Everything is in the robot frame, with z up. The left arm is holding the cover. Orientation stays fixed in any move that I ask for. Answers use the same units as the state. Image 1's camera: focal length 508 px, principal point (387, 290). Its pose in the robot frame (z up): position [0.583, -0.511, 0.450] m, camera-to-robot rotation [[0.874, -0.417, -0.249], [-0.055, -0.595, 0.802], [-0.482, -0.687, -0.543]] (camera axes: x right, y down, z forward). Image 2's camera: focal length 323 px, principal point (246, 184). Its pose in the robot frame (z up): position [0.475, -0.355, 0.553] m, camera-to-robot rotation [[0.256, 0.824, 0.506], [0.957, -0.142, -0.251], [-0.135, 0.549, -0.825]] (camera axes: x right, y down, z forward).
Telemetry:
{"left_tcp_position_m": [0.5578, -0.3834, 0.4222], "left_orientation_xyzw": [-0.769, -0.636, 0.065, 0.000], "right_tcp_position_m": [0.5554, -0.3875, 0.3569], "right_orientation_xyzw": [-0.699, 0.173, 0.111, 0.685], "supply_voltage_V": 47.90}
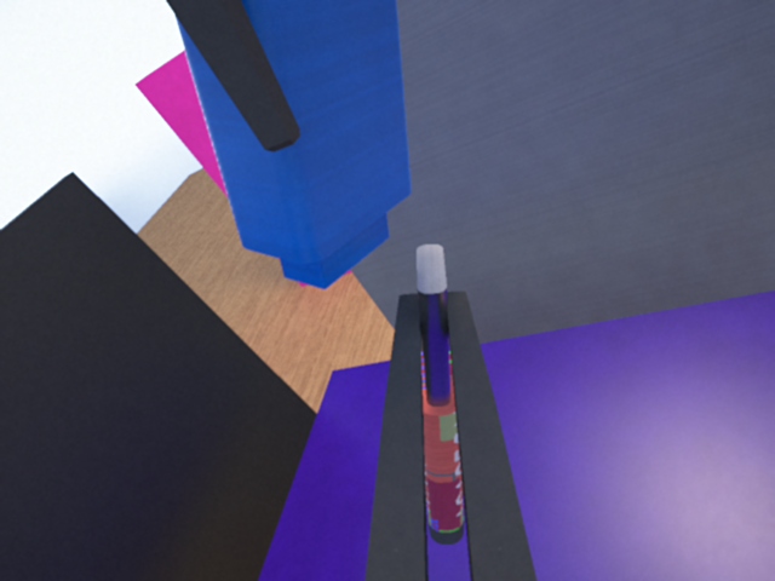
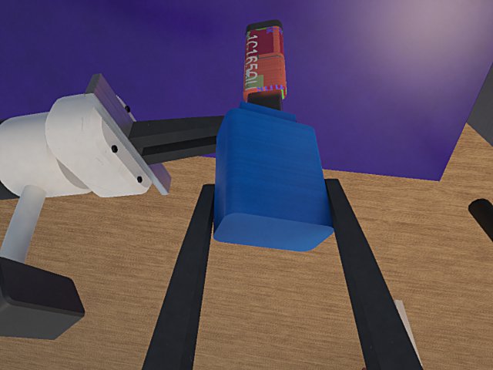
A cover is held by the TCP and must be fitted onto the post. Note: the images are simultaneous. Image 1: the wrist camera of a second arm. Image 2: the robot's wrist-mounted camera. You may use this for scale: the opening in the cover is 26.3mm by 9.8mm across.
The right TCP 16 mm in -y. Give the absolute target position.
[0.5554, -0.4035, 0.3569]
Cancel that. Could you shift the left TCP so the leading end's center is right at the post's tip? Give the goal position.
[0.5803, -0.3890, 0.4086]
